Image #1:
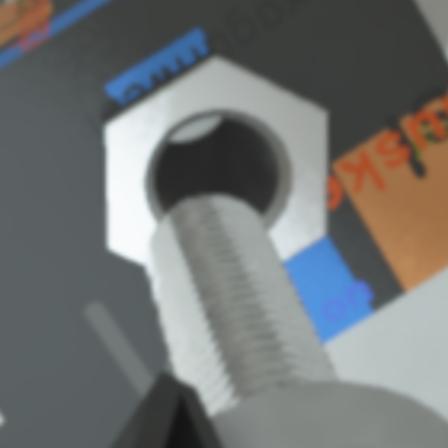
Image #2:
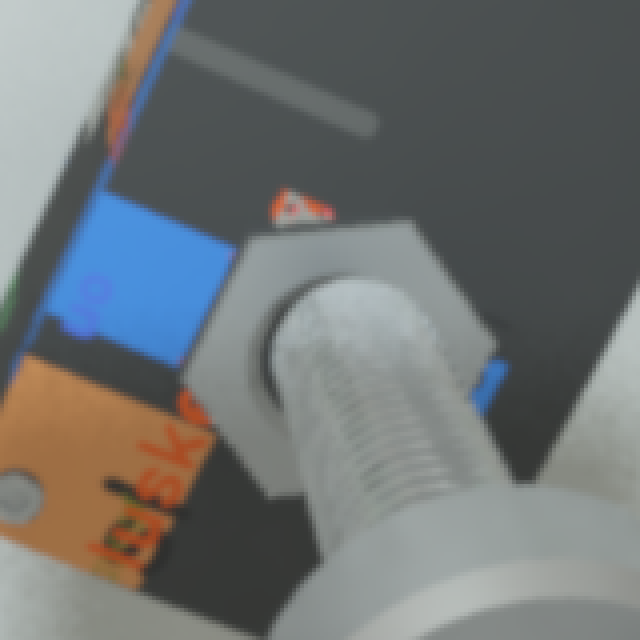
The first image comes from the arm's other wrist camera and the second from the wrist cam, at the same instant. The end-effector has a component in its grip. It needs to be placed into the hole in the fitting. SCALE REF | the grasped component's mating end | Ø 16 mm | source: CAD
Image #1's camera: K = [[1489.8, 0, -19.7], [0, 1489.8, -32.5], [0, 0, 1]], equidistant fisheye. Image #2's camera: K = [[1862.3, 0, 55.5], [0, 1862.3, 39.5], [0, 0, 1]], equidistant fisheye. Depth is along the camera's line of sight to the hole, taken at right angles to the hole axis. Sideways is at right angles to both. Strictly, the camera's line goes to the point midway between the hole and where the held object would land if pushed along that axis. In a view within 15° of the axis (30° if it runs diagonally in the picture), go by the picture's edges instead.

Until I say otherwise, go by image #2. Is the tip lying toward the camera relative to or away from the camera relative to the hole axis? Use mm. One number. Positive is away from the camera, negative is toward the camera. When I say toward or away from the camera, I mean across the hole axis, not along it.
-5.5

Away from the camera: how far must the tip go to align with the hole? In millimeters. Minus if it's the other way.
5.5

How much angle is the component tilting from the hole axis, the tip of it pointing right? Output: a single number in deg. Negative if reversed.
0

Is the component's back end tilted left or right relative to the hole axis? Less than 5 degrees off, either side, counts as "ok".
ok
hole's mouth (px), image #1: (218, 182)
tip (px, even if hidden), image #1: (208, 253)
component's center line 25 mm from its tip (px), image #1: (237, 336)
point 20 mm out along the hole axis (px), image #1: (240, 235)
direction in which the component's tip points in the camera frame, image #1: [0.02, -0.17, 0.99]
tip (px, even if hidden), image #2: (353, 351)
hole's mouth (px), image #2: (340, 364)
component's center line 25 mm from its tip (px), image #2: (391, 448)
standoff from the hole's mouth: 12.5 mm
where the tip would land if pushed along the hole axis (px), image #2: (337, 311)
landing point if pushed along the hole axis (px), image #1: (196, 220)

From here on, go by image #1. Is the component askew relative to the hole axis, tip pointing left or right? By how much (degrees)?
0 degrees
